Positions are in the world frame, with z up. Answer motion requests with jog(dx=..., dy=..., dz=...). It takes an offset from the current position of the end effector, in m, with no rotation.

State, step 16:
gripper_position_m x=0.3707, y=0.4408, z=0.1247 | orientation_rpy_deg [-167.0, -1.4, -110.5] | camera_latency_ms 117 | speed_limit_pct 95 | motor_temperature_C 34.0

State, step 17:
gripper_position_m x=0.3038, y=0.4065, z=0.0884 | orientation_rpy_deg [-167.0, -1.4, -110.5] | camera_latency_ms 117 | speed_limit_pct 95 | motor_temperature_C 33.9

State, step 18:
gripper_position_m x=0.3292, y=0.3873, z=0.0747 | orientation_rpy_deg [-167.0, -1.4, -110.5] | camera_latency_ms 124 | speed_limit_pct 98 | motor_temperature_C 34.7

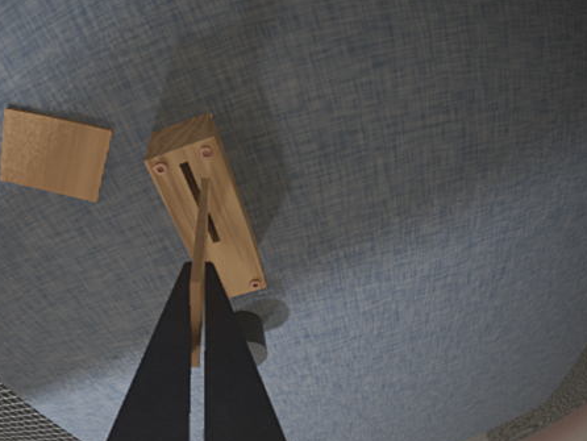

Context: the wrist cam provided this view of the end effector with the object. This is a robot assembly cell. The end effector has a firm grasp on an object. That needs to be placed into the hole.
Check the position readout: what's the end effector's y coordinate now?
0.3873
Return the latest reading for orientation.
[-167.0, -1.4, -110.5]
